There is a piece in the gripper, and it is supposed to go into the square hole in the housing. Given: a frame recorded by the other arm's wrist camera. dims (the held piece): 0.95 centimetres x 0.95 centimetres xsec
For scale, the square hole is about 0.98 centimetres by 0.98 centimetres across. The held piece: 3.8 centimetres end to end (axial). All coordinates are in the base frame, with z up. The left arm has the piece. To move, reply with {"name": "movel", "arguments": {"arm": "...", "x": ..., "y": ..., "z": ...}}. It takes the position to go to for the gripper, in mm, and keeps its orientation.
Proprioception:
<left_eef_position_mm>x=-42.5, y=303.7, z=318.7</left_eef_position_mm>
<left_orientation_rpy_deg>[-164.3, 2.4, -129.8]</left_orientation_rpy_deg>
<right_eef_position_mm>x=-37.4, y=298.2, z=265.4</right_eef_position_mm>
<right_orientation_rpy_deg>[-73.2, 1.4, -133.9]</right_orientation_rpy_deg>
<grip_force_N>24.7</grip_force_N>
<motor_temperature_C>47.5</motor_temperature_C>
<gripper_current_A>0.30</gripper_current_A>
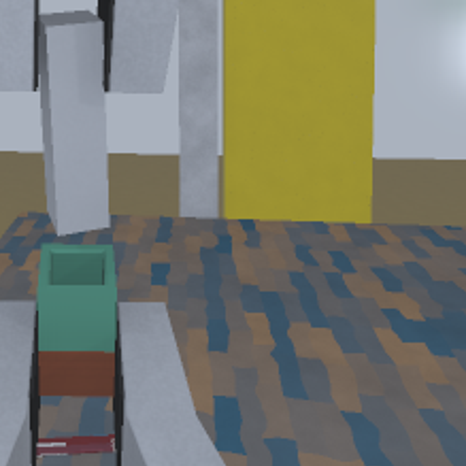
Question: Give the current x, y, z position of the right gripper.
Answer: x=-37.4, y=298.2, z=265.4

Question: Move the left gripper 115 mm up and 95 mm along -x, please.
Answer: {"name": "movel", "arguments": {"arm": "left", "x": -137.5, "y": 303.7, "z": 433.7}}
